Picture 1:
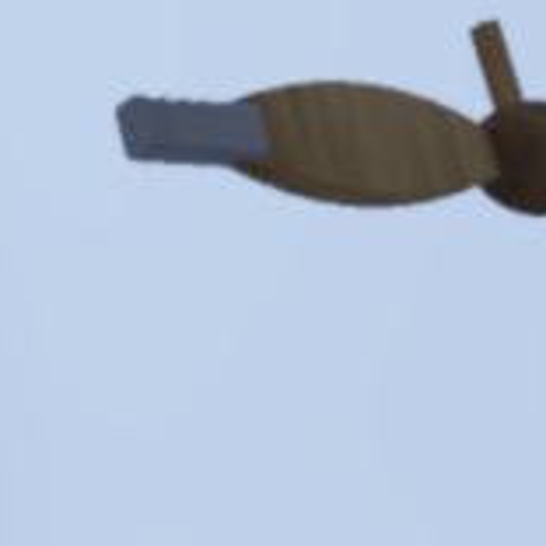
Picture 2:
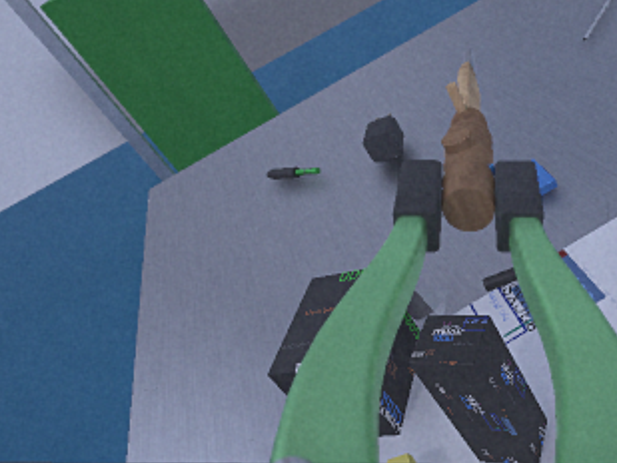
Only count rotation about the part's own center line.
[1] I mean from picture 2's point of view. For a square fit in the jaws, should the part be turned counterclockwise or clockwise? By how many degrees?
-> clockwise, 22°

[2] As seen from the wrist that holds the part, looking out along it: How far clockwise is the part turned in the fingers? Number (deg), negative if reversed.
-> -22

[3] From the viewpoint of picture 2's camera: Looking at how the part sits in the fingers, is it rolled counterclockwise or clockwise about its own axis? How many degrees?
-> counterclockwise, 22°

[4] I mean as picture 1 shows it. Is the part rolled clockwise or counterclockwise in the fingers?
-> clockwise
